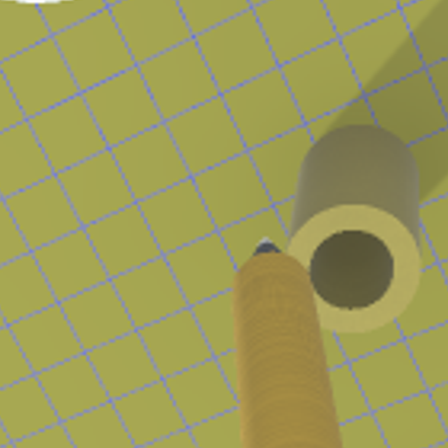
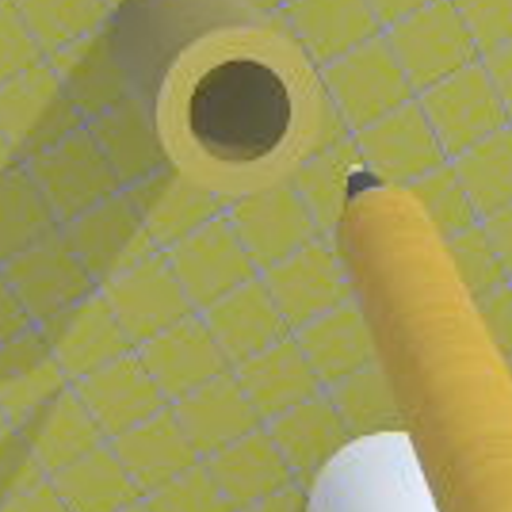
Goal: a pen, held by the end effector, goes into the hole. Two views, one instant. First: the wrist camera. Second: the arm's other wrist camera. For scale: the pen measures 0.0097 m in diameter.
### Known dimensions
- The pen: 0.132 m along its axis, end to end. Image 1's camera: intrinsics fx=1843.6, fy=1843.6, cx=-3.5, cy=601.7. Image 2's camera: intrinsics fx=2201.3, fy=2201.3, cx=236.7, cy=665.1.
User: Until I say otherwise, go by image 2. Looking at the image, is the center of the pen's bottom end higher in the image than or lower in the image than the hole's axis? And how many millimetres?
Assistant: Lower, 5.3 mm
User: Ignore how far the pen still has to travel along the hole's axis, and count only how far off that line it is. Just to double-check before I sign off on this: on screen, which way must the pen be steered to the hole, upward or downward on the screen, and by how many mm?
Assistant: Upward, 5.3 mm
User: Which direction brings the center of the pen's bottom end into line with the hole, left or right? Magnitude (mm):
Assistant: Left, 11.6 mm
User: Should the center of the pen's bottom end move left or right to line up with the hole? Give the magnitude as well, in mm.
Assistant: Left, 11.6 mm
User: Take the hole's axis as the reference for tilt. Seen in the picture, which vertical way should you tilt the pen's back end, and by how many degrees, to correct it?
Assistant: Up, 3.0°
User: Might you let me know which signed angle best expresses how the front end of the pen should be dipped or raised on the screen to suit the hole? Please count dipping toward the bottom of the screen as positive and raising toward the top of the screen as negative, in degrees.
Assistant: +3.0°
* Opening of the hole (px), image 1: x=351, y=270
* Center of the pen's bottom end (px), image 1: x=265, y=241
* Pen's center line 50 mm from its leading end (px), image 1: x=282, y=376
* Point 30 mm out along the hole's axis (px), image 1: x=345, y=356
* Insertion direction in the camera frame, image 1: [0.19, -0.50, 0.84]
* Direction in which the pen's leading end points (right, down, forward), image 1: [0.09, -0.46, 0.88]
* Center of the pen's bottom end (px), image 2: x=354, y=168
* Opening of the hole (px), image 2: x=239, y=111
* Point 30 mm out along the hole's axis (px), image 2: x=298, y=183
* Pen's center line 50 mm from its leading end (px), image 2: x=431, y=342
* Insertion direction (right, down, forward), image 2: [-0.19, -0.45, 0.87]
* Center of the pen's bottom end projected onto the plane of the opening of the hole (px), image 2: x=342, y=155
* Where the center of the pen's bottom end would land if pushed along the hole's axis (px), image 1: x=268, y=226
